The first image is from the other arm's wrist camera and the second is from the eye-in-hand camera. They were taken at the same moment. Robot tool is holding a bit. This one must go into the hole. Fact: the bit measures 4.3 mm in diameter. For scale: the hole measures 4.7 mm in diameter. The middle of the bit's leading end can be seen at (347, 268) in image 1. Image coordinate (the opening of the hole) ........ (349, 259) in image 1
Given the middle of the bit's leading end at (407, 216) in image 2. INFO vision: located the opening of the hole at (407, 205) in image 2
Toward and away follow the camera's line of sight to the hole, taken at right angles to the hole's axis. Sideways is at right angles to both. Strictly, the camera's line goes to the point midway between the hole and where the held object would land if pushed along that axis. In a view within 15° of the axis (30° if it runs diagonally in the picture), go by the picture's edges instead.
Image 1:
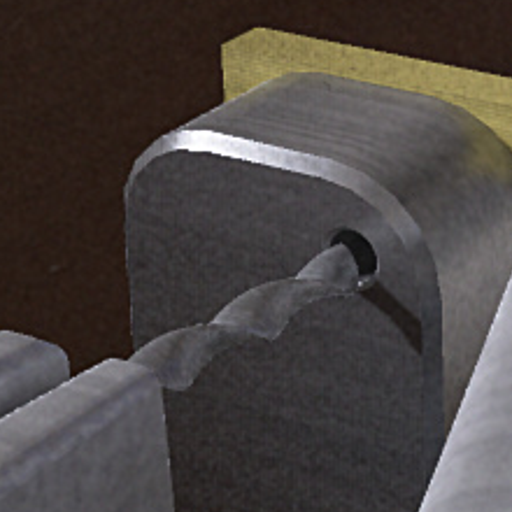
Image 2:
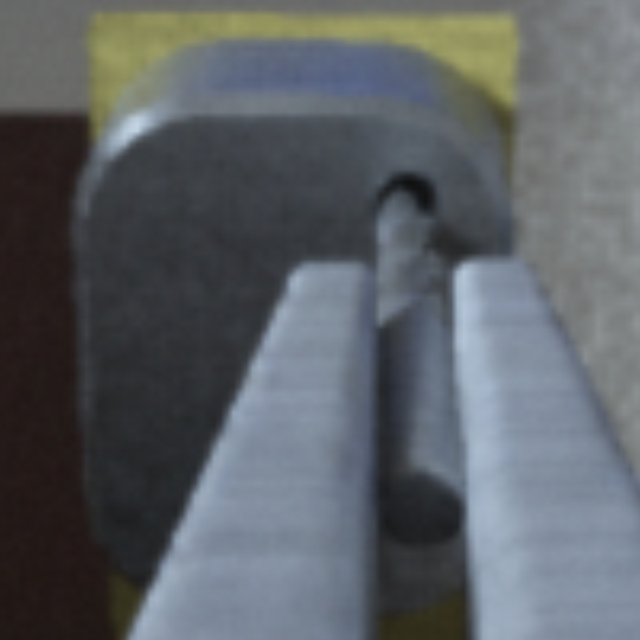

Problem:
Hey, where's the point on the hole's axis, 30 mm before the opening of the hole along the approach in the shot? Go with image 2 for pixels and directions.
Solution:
(408, 370)

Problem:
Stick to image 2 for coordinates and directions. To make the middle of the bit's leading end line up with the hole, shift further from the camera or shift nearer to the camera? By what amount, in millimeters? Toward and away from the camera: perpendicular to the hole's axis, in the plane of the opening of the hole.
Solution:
nearer, 0.7 mm

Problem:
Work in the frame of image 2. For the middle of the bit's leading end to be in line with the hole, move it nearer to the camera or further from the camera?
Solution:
nearer

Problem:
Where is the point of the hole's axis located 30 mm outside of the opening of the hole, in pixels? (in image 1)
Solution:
(103, 432)

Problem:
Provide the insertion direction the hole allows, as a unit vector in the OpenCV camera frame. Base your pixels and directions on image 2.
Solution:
[-0.02, -0.35, 0.94]

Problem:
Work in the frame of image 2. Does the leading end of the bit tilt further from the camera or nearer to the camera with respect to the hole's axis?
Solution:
further

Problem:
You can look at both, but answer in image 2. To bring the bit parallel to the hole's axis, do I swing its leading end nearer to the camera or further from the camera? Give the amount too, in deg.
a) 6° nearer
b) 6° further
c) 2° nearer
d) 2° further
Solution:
a

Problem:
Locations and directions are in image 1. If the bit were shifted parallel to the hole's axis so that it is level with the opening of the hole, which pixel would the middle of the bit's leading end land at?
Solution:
(350, 266)

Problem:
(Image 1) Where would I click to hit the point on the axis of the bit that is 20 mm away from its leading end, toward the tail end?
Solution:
(193, 351)

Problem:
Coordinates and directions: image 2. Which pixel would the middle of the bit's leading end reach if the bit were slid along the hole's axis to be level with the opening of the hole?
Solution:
(407, 214)

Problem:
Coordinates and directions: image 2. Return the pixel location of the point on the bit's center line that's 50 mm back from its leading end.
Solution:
(419, 445)
